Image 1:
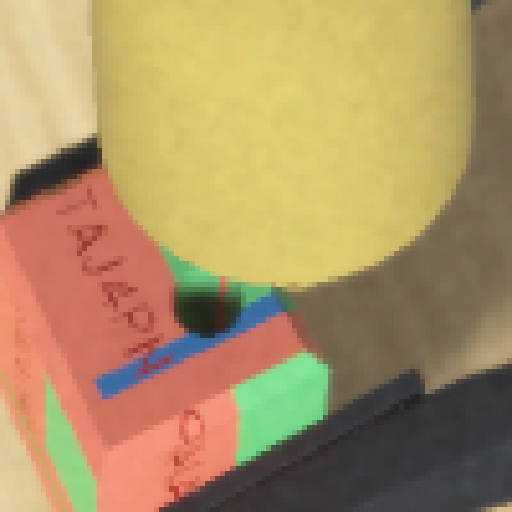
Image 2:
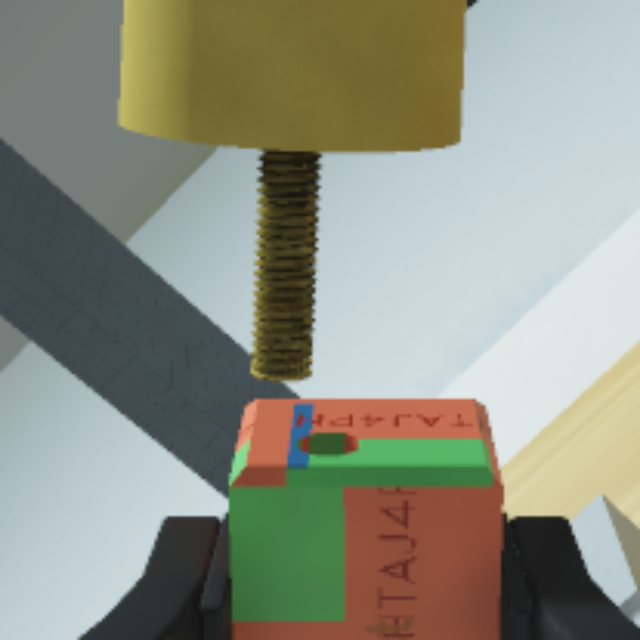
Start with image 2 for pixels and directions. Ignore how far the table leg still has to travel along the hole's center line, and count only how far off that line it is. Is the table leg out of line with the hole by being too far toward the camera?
Yes
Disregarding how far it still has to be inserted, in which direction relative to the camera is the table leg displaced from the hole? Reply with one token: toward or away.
toward
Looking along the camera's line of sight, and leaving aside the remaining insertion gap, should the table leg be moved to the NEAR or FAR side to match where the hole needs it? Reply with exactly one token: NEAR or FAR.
FAR
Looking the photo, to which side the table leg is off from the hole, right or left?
Left
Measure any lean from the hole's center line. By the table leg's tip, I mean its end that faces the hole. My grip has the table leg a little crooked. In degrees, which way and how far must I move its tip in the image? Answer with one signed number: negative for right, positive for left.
-3°
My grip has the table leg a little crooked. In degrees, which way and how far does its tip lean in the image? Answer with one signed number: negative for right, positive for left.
3°
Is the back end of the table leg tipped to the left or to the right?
right
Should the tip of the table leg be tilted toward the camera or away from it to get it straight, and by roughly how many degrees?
Away from the camera, 3°
